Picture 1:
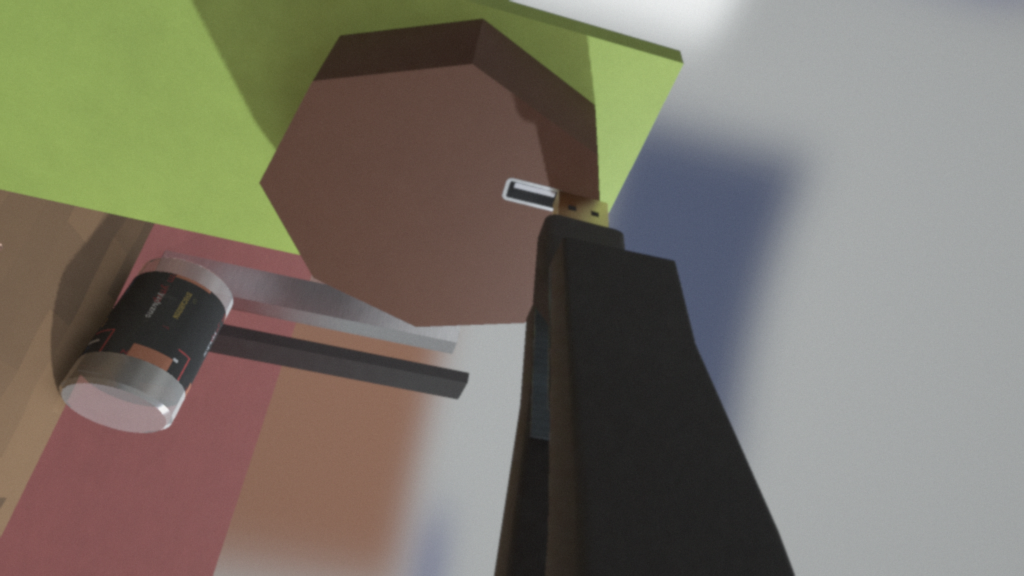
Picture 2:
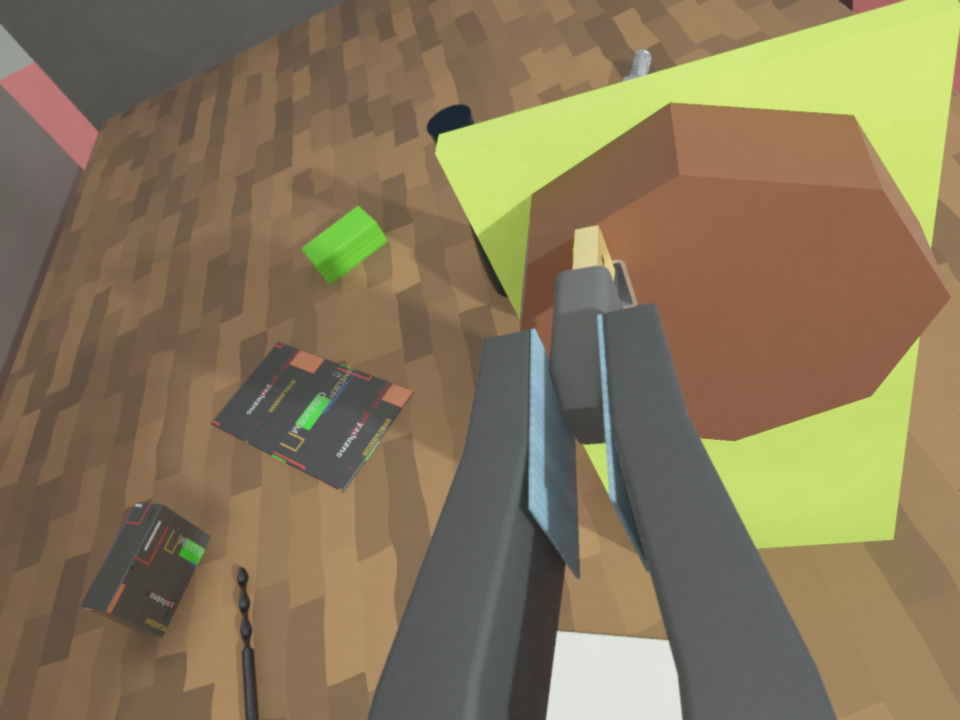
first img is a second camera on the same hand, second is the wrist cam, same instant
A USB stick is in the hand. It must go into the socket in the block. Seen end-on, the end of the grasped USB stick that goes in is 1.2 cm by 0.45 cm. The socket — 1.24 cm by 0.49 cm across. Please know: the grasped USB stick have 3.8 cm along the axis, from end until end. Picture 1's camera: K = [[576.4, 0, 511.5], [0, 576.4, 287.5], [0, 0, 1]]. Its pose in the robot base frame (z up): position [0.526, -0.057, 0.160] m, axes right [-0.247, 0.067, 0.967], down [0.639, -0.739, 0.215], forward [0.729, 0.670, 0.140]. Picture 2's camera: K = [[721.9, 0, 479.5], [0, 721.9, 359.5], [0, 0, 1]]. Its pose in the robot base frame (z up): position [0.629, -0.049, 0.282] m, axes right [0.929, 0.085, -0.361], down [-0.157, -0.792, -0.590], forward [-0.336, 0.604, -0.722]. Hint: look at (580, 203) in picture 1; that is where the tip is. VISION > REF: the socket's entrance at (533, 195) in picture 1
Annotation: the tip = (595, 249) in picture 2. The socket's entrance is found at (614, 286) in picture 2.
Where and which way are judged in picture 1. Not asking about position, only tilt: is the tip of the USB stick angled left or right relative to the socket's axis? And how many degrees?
right, 1°
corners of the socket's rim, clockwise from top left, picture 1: (510, 180), (562, 193), (556, 209), (505, 196)
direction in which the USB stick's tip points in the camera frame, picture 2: [0.12, -0.81, 0.57]
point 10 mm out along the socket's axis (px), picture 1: (531, 223)
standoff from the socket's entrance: 0.4 mm
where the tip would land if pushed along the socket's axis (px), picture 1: (580, 202)
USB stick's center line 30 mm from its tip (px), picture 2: (590, 385)
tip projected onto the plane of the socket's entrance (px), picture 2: (595, 248)
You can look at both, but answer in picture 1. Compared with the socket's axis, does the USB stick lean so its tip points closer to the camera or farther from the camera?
farther
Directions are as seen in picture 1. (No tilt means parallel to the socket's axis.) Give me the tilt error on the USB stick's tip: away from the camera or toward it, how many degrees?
Away from the camera, 3°
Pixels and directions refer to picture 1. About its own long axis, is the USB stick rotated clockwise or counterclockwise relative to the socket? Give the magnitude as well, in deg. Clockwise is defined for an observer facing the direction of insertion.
0°
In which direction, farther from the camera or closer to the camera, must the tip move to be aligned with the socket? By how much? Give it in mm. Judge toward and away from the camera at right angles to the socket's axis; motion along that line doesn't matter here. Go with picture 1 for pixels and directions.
closer, 2.0 mm
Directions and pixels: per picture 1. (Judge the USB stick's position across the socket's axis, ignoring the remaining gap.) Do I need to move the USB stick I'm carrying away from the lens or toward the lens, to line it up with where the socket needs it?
I need to move it toward the lens.
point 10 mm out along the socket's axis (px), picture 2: (616, 325)
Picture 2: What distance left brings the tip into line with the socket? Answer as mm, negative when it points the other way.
-3.5
